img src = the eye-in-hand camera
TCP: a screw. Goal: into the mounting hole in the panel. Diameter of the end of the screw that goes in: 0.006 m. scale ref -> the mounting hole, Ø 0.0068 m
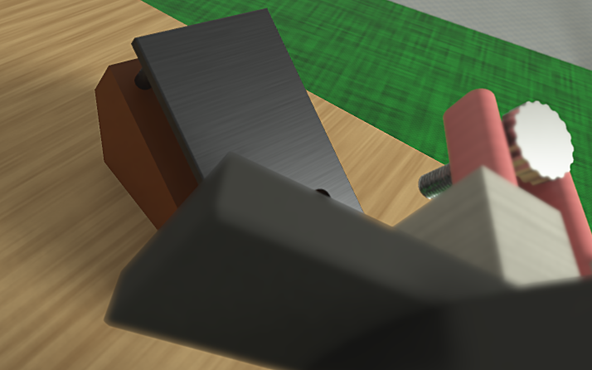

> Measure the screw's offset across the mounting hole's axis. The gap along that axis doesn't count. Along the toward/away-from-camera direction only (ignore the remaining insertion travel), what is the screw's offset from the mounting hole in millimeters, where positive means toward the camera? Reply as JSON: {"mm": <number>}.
{"mm": -5.4}
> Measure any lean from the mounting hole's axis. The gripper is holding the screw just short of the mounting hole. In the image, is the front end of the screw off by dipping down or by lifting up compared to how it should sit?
down
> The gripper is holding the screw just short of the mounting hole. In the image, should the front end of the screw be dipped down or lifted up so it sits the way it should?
up
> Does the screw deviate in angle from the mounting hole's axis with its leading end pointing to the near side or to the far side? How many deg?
5° to the far side
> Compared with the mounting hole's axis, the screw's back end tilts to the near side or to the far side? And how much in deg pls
5° to the near side
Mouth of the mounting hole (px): [321, 200]
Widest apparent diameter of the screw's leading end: 26 px
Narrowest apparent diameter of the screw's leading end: 19 px
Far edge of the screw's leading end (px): [437, 183]
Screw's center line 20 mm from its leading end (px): [487, 162]
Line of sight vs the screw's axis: 39°
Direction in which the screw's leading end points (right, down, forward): [-0.50, 0.32, 0.81]
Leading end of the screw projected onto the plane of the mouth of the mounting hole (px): [340, 210]
